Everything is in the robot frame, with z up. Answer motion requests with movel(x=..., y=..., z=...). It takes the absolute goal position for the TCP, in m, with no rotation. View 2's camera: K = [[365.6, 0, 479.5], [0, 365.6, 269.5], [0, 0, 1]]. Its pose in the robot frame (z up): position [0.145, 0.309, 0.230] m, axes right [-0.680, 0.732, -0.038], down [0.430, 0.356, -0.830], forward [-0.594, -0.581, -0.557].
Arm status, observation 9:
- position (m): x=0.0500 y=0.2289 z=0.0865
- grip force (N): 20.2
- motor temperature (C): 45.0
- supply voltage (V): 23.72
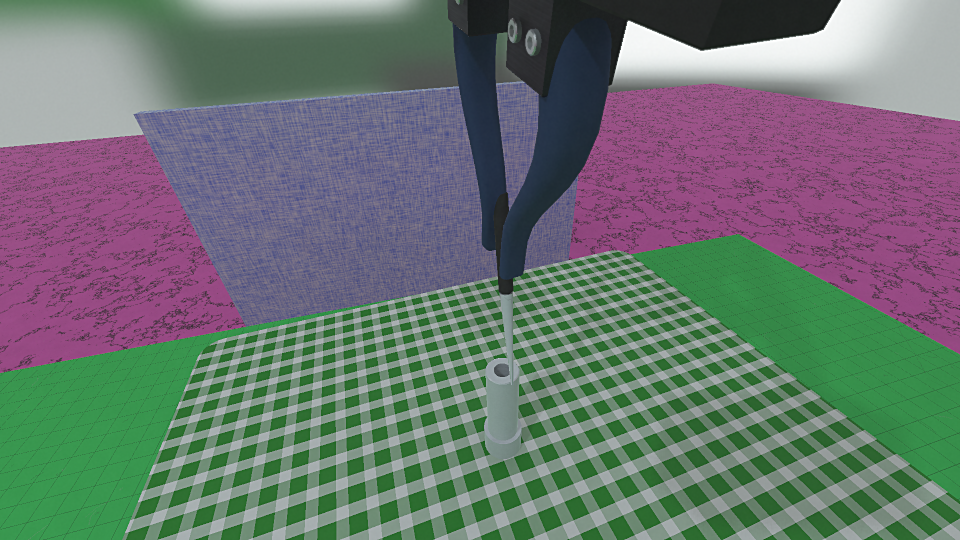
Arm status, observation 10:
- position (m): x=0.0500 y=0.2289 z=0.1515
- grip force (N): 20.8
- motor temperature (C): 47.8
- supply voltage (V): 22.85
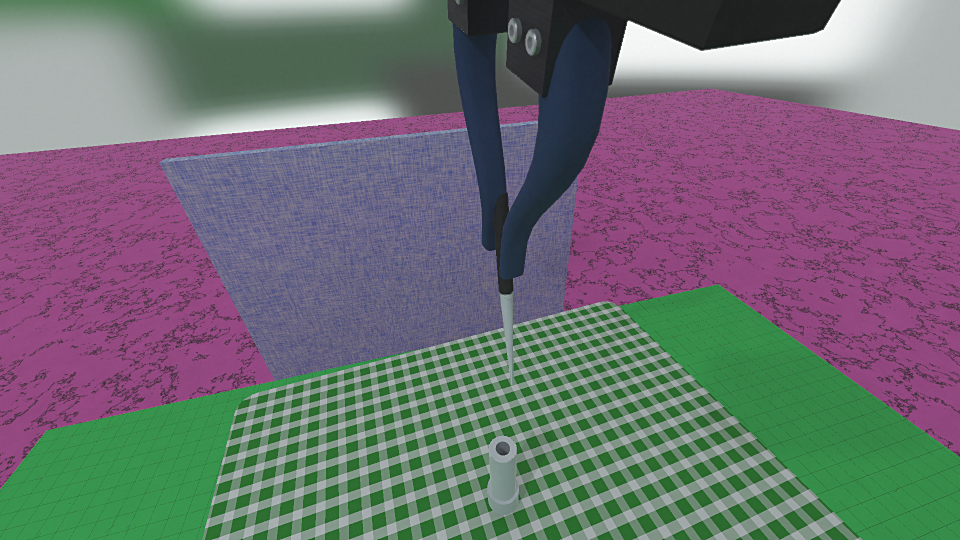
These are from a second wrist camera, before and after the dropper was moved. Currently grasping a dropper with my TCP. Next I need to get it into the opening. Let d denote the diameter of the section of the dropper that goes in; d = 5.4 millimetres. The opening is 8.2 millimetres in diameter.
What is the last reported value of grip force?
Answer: 20.8 N

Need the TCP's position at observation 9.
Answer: x=0.0500 y=0.2289 z=0.0865

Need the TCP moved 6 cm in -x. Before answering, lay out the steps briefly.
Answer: Now at x=0.0500 y=0.2289 z=0.1515
Move by x=-0.0600 y=0.0000 z=0.0000
x: 0.0500 - 0.0600 = -0.0100
y: 0.2289 + 0.0000 = 0.2289
z: 0.1515 + 0.0000 = 0.1515
Final answer: movel(x=-0.0100, y=0.2289, z=0.1515)
